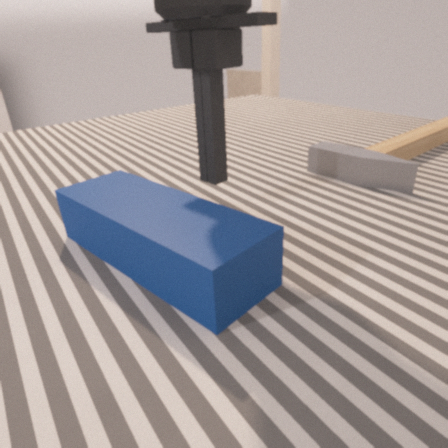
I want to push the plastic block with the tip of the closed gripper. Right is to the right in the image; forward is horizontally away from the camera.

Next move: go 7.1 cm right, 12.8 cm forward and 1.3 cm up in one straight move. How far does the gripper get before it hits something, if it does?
All the way
